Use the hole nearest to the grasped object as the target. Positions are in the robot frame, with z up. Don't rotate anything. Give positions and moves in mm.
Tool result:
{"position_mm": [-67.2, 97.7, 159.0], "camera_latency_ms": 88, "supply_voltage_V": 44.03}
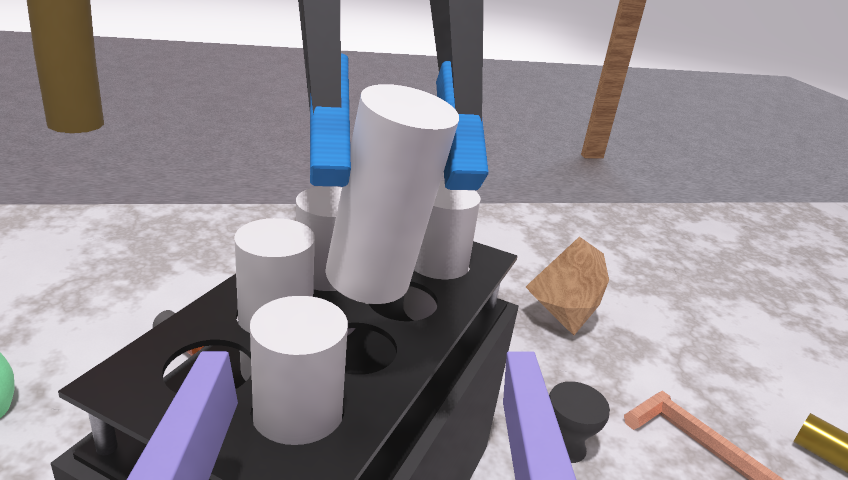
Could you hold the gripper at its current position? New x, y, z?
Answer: [-67.2, 97.7, 159.0]
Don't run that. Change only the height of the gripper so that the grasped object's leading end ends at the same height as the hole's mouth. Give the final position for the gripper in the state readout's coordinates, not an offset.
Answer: [-67.2, 97.7, 133.1]
